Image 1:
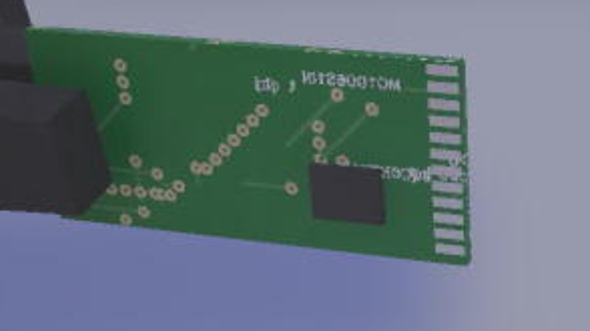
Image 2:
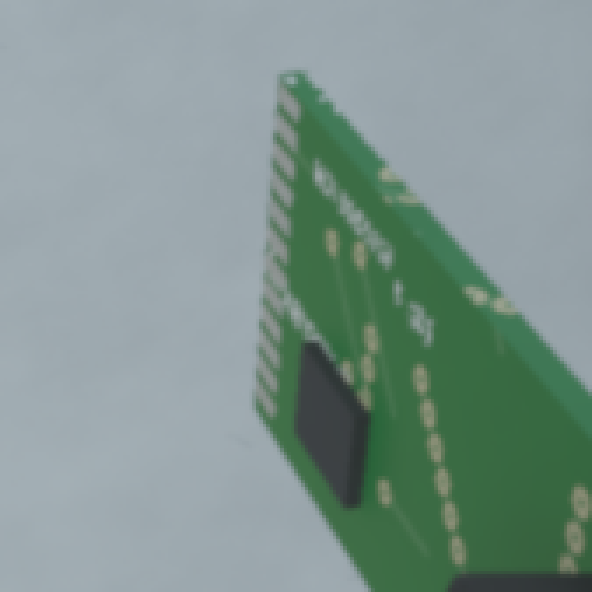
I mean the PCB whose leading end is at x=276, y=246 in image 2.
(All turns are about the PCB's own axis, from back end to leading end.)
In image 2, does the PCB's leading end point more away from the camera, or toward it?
away

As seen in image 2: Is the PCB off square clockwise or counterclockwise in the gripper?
counterclockwise
